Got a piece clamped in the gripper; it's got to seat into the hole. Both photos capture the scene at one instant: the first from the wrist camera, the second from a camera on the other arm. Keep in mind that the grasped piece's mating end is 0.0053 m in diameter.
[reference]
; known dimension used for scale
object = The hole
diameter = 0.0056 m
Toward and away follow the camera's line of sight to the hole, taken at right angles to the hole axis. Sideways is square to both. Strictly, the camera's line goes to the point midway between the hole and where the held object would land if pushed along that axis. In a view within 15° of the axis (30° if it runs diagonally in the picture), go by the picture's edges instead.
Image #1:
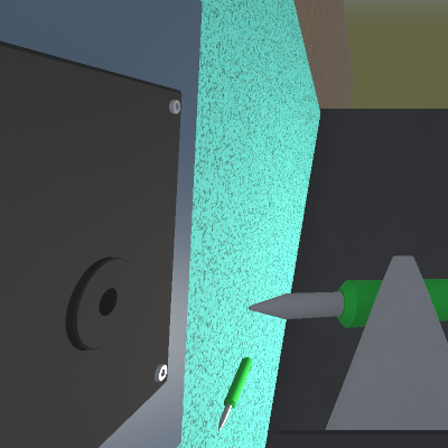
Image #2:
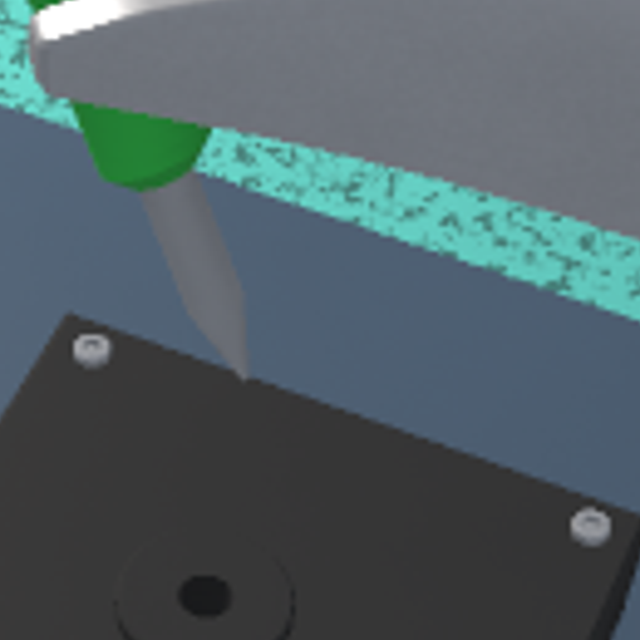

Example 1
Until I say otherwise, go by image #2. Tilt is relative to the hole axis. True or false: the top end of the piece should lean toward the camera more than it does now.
True
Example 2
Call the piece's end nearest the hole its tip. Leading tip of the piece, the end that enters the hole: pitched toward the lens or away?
Toward the lens
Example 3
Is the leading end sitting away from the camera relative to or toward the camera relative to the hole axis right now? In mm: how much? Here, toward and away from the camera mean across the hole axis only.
0 mm
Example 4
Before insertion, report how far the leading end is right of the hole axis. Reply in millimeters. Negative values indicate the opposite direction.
1
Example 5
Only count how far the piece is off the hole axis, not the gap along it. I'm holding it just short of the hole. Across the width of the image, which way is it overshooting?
To the right.
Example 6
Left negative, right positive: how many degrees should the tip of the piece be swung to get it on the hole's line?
-26.0°
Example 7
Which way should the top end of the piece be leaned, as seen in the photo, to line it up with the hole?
Right
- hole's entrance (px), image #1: [108, 301]
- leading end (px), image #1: [249, 307]
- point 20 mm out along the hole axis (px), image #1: [199, 301]
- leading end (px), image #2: [245, 377]
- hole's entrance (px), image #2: [205, 596]
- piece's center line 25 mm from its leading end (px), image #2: [147, 130]
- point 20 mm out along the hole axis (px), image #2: [220, 463]
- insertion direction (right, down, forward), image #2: [-0.04, 0.51, 0.86]
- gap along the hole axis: 31 mm
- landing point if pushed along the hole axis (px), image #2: [219, 594]
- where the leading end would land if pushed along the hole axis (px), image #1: [104, 307]
